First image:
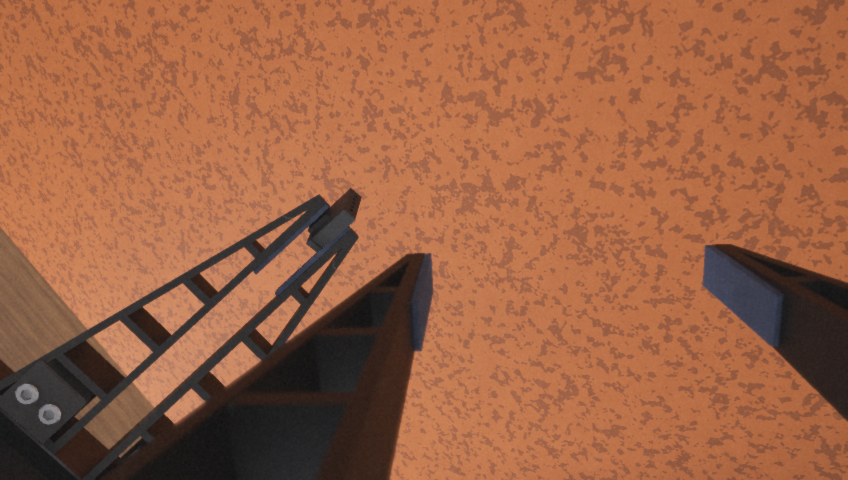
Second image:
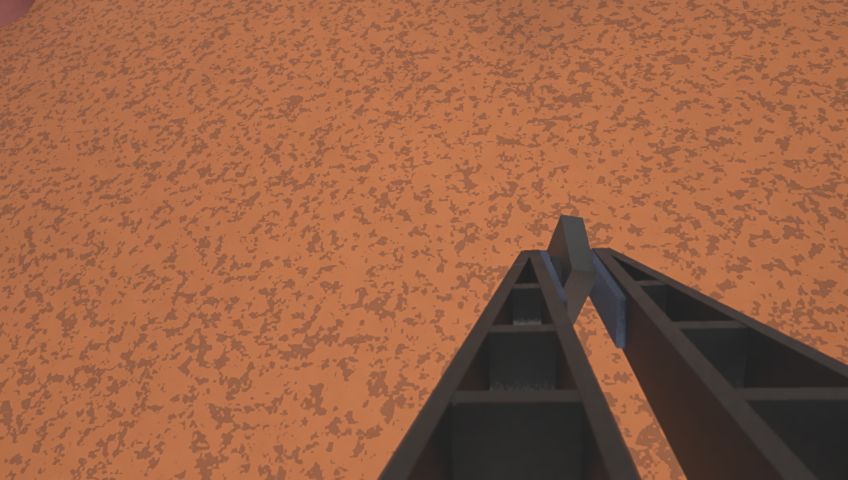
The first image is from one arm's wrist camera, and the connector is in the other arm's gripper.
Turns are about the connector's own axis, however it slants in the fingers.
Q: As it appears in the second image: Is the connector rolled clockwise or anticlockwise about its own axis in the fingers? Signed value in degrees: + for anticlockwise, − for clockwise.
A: -13.7
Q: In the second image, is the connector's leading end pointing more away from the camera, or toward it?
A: away
